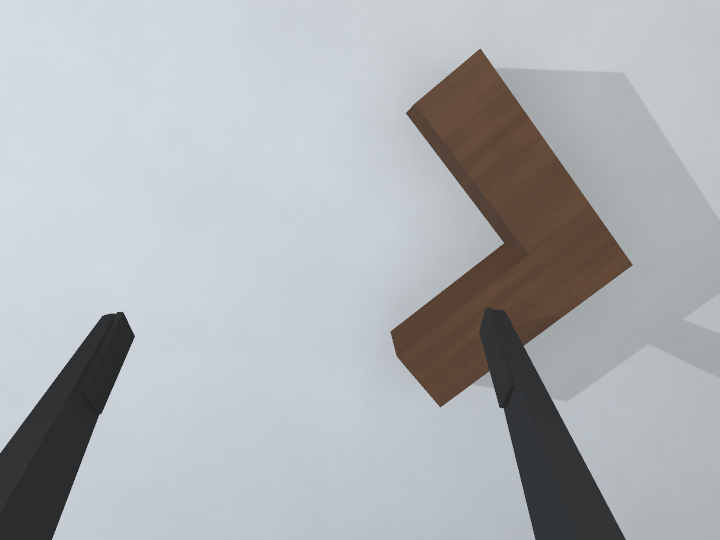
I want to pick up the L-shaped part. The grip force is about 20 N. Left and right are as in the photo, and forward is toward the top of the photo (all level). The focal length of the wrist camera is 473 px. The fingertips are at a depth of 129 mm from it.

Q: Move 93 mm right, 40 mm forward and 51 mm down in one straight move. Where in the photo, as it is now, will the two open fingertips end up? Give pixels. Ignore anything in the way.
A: (440, 171) and (701, 169)

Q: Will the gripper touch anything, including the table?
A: No.

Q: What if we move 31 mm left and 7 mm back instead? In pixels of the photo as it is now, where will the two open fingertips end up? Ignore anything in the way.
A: (16, 347) and (367, 342)

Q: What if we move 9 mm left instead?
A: (96, 323) and (448, 319)

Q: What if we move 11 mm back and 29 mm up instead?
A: (73, 415) and (515, 408)

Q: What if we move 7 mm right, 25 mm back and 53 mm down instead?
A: (216, 342) and (460, 339)

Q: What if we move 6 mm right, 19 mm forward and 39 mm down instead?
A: (193, 235) and (470, 233)

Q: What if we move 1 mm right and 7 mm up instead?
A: (122, 331) and (492, 327)

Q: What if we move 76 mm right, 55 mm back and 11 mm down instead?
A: (400, 475) and (695, 470)

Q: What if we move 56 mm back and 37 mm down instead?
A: (190, 436) and (447, 432)
